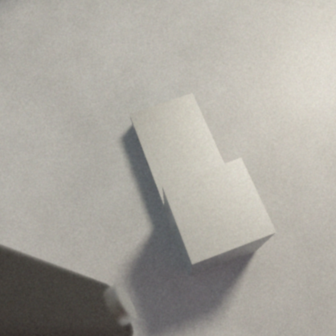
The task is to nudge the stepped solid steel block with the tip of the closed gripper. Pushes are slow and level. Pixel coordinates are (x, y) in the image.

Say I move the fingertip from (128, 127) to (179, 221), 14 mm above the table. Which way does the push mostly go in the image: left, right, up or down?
down

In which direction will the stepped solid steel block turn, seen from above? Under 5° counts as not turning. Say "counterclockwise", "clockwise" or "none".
counterclockwise
